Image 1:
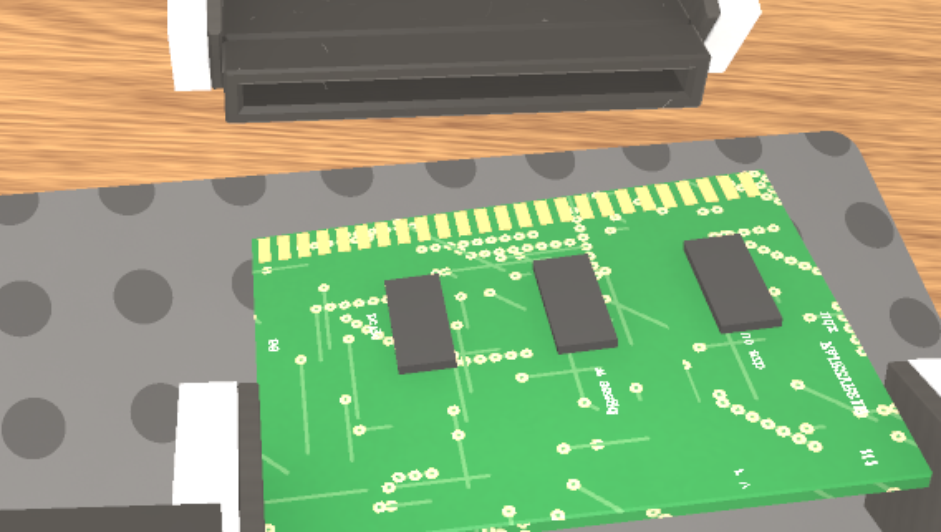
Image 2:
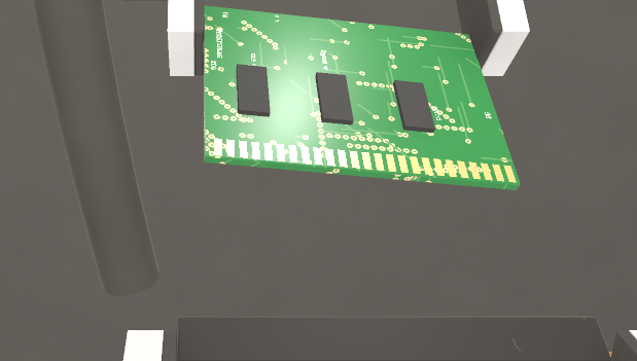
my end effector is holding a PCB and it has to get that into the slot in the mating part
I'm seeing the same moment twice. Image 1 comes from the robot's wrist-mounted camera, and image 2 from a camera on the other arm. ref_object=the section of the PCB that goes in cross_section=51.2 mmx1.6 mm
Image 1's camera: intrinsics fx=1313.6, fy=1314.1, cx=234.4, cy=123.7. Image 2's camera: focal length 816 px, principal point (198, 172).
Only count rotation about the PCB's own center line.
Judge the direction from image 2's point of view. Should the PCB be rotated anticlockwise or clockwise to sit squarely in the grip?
Anticlockwise
